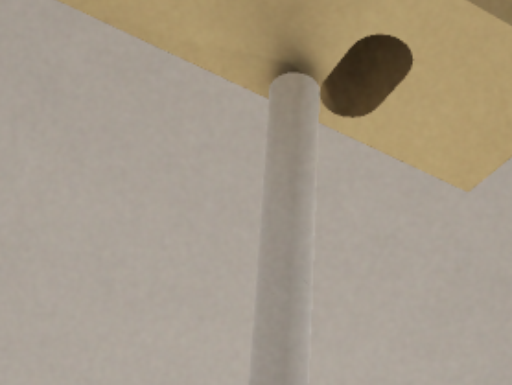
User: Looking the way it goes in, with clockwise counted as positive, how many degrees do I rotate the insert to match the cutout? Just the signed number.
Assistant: +28
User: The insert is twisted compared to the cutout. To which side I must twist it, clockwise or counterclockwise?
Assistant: Clockwise
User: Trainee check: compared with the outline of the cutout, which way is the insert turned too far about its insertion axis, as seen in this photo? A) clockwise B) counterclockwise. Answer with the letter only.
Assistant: B
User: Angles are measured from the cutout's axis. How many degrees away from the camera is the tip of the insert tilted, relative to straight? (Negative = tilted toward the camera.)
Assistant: -2°
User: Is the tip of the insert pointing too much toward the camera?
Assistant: Yes
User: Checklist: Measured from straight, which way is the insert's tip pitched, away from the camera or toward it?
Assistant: The tip is pitched 2° toward the camera.
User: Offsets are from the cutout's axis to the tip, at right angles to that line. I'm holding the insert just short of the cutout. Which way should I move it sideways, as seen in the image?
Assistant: Right.
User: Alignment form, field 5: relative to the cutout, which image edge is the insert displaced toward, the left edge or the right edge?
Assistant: Left edge
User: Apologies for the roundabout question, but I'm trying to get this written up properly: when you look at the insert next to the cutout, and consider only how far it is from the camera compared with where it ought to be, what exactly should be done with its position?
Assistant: Move it closer to the camera
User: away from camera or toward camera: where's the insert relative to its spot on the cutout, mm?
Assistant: away from camera, 6.3 mm
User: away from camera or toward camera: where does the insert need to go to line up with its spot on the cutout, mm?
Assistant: toward camera, 6.3 mm
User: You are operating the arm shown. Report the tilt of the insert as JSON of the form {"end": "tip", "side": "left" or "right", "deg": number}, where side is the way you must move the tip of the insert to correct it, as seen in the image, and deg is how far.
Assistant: {"end": "tip", "side": "right", "deg": 3}
